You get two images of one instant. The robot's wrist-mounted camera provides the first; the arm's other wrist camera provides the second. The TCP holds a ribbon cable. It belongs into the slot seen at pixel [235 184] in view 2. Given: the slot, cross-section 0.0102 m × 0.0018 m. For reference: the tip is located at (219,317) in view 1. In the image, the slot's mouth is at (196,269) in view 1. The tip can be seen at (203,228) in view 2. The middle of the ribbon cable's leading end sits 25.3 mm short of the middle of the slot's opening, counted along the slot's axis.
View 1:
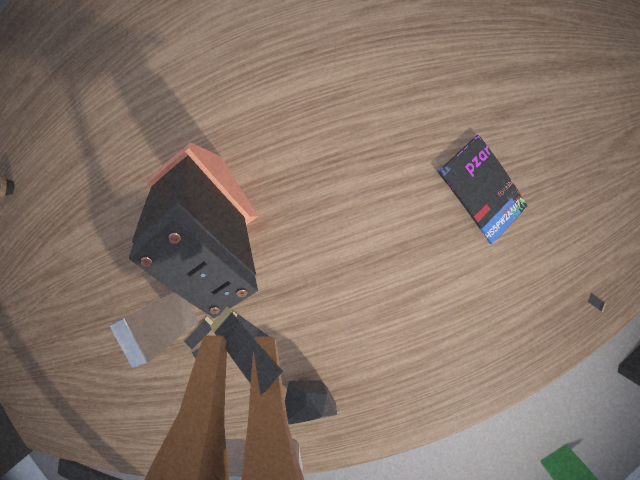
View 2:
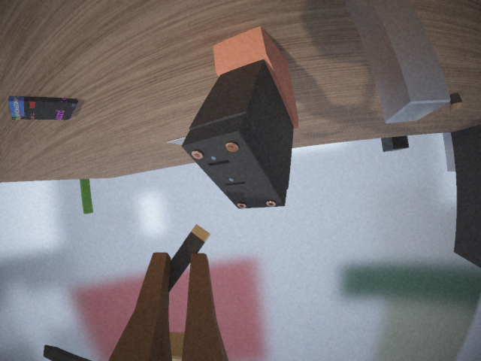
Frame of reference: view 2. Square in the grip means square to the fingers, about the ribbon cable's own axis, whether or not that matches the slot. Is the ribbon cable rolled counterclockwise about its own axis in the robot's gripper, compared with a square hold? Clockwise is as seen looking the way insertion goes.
yes

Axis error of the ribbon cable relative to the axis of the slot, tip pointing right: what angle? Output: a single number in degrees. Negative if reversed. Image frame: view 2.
+19

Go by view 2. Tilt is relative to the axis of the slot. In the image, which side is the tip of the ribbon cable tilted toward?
Right

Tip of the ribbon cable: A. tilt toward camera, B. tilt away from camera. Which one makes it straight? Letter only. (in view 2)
B

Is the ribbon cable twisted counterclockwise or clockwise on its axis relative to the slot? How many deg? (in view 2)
0°

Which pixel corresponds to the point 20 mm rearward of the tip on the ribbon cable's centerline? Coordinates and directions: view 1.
(244,351)

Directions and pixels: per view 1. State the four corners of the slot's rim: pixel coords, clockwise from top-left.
(186,274), (203,261), (206,264), (189,276)

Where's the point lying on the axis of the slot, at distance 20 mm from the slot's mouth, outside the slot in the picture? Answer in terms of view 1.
(196,307)

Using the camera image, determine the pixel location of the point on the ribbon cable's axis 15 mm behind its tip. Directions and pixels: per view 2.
(182,257)

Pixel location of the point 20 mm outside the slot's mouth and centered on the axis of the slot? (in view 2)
(225,222)

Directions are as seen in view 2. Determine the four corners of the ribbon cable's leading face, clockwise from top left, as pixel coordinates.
(196,223), (209,233), (211,234), (197,224)

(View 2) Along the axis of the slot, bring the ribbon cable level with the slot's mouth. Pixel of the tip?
(219,179)

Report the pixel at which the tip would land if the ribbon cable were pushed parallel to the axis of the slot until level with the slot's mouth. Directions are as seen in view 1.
(215,268)

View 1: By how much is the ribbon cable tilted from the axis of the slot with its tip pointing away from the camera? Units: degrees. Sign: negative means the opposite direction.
+18

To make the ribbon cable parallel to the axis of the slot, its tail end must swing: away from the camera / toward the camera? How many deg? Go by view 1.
away, 18°
